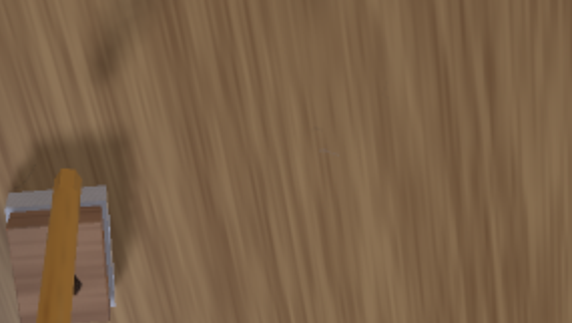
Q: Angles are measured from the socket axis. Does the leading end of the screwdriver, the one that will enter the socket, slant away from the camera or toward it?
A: toward
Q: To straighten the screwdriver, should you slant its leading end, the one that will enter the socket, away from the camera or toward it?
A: away
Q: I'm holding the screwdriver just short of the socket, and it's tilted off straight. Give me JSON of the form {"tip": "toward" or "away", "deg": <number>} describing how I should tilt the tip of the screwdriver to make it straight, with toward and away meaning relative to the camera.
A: {"tip": "away", "deg": 8}
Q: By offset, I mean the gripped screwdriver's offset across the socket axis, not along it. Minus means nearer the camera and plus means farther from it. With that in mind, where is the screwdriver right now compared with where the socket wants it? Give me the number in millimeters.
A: -33.6 mm
